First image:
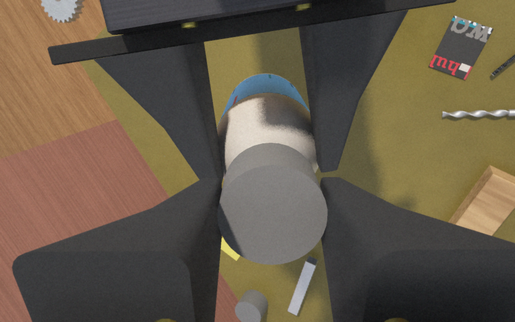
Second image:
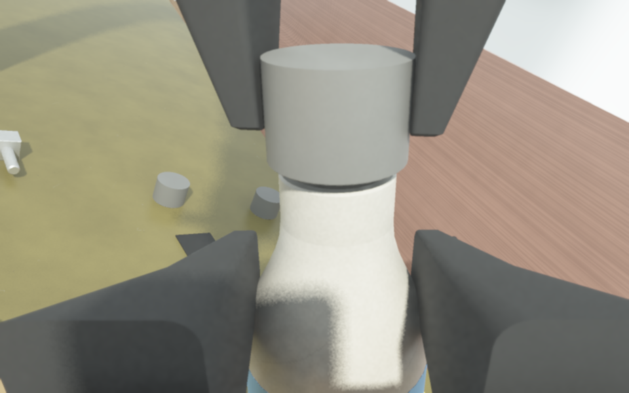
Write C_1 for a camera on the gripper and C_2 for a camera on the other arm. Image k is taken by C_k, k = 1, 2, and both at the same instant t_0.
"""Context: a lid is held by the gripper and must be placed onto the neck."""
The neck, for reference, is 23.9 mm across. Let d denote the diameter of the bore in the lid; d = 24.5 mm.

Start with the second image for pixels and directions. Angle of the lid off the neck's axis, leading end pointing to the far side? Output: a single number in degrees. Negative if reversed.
0

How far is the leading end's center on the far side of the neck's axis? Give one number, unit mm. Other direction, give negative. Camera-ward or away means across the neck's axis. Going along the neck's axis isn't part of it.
-1.5

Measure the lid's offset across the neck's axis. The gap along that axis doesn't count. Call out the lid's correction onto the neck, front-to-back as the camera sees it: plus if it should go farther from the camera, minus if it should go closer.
+1.5 mm
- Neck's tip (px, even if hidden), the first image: (270, 187)
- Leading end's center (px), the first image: (270, 187)
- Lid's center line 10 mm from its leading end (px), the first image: (271, 201)
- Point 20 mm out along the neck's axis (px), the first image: (272, 217)
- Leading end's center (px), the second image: (336, 157)
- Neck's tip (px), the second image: (337, 169)
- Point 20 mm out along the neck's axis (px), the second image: (338, 69)
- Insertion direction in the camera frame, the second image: [0.01, 0.90, 0.43]
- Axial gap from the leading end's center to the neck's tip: 3.2 mm
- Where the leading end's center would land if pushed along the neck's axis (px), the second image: (336, 172)
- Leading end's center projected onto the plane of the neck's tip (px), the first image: (269, 183)

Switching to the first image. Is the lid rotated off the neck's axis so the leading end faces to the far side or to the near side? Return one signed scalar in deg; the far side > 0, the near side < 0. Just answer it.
0

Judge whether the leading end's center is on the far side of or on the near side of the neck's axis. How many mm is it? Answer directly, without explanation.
1.5 mm to the near side

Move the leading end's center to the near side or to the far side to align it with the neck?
Far side
